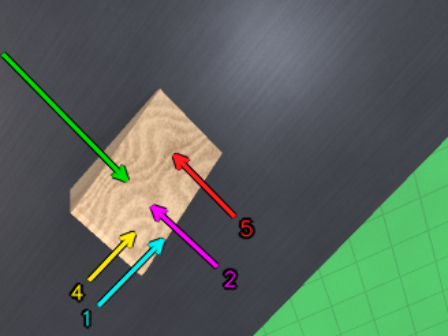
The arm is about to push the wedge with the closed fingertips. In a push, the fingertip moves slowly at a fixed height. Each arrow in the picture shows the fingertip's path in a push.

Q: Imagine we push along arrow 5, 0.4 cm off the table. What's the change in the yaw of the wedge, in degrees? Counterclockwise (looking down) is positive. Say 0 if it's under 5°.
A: 42
